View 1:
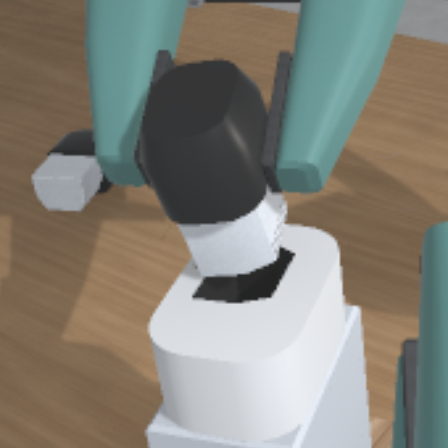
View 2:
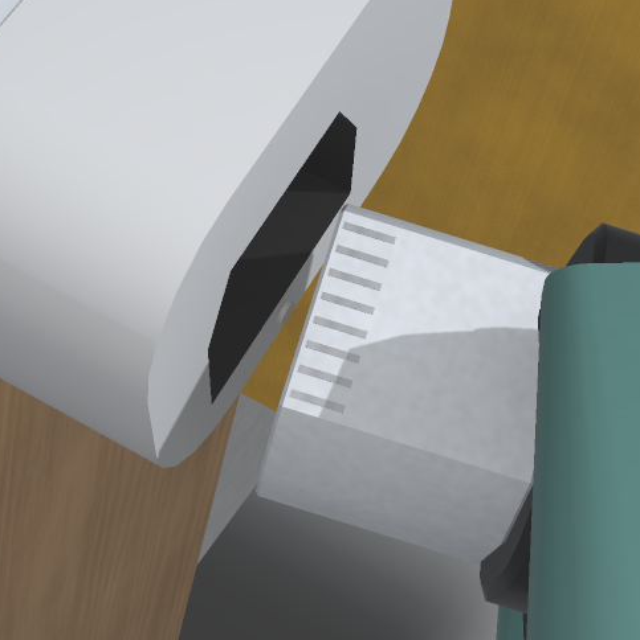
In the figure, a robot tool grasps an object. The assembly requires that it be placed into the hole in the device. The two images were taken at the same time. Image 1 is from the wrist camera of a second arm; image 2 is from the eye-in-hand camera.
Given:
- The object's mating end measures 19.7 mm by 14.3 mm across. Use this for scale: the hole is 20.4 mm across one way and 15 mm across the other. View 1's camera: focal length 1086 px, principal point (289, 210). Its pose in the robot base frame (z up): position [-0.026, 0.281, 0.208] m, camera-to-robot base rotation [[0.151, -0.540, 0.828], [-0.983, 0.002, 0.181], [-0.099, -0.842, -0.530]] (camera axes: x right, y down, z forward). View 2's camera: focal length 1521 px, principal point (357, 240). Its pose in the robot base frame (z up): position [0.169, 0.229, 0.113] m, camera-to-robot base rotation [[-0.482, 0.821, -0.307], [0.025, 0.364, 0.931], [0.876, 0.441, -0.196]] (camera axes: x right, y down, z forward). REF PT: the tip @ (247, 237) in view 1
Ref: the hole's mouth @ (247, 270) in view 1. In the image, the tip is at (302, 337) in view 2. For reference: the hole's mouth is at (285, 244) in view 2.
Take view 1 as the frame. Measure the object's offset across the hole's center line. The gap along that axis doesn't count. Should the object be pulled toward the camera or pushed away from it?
pulled

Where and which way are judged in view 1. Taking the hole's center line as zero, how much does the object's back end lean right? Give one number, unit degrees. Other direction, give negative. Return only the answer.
-10

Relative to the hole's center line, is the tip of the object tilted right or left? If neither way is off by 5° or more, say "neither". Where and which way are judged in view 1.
right

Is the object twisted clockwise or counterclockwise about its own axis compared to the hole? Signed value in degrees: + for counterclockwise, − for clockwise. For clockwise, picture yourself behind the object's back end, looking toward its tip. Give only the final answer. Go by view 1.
7

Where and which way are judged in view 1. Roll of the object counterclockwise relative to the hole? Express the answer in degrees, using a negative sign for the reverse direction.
7

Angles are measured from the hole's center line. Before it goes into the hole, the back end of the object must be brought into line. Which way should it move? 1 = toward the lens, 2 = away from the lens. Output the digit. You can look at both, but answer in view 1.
2
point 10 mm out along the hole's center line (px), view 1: (240, 227)
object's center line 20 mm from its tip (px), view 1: (216, 162)
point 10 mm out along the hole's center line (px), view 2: (412, 309)
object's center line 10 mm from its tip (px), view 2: (442, 380)
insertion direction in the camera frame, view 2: [-0.88, -0.44, 0.20]
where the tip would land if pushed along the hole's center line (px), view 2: (248, 309)
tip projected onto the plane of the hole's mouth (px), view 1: (250, 255)

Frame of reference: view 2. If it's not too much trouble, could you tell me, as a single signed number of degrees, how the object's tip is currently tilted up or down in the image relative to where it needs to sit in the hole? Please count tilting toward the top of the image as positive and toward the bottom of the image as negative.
-10°

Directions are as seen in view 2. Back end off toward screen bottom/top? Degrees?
Toward screen top, 10°
